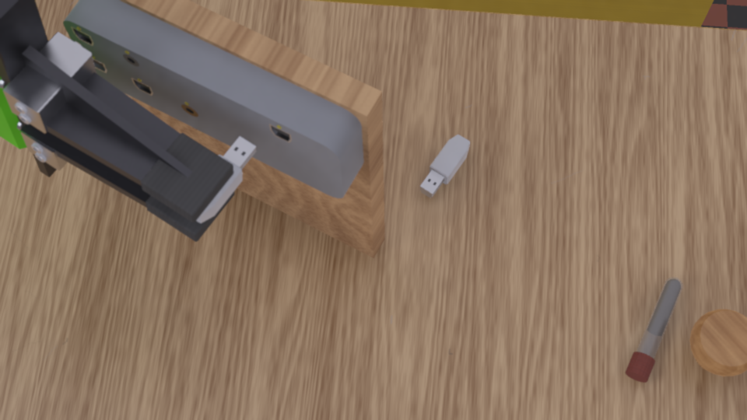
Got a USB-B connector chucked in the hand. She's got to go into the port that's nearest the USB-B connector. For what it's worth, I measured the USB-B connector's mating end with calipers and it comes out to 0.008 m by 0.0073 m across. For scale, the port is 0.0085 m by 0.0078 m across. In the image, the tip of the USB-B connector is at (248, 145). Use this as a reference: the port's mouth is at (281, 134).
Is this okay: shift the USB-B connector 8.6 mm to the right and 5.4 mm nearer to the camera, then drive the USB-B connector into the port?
Not yet. Swing the USB-B connector's rear end 5° to the right and 3° further from the camera, pivoting on its tip. Roll it 5° anticlockwise, as seen from its rear end. Then make that move, and slide it straight in.
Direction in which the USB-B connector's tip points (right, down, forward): [0.54, -0.75, 0.39]
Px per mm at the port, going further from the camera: 0.8
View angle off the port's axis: 70°
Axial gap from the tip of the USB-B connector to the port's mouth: 9.5 mm
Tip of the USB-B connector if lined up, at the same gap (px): (268, 153)
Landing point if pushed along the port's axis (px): (260, 126)
